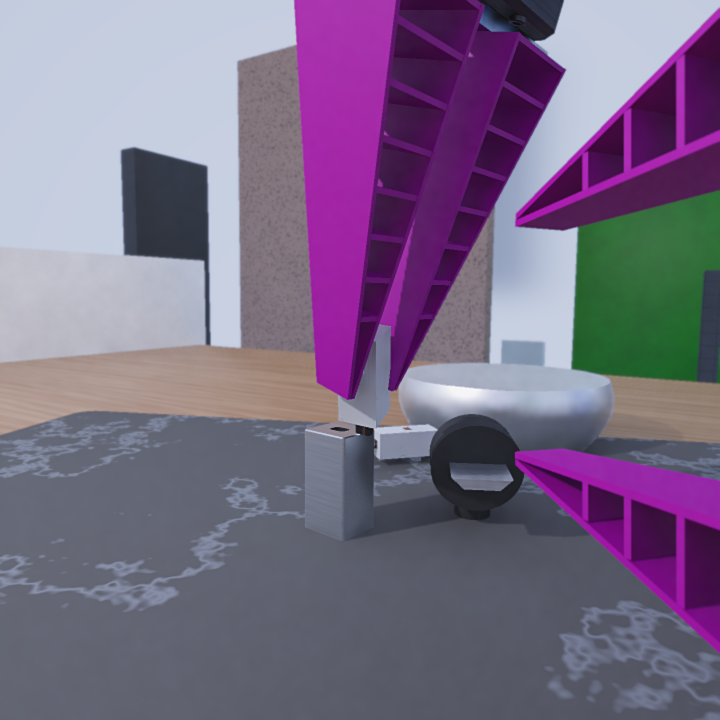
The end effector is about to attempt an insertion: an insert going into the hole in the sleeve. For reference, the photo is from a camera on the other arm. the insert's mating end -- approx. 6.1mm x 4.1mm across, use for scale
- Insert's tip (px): [364, 432]
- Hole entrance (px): [339, 429]
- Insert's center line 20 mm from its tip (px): [364, 380]
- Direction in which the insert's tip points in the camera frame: [0.01, 0.90, 0.43]
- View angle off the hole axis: 76.7°
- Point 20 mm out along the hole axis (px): [340, 373]

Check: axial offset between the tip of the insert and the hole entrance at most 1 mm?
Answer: Yes
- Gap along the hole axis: 1.0 mm
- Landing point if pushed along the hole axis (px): [364, 434]

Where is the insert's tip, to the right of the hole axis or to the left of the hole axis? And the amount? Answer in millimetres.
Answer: Right, 8.7 mm

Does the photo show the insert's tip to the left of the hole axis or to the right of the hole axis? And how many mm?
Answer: Right, 8.7 mm

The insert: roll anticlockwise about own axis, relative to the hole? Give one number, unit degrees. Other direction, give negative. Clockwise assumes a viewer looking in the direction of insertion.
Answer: 17.5

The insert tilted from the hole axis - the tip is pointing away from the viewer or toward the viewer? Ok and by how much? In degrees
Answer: Away, 19.9°

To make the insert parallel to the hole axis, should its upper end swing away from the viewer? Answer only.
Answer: Yes

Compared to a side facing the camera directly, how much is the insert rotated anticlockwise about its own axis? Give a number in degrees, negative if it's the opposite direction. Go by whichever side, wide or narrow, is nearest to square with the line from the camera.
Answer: -22.9

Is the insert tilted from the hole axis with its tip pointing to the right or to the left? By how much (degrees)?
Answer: Right, 1.3°

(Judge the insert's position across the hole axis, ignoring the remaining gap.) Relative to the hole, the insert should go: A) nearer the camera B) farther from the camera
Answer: B

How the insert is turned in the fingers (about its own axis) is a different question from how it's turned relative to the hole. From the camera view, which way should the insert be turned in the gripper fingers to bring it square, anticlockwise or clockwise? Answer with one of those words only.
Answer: clockwise

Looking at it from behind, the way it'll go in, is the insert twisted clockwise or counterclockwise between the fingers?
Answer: counterclockwise
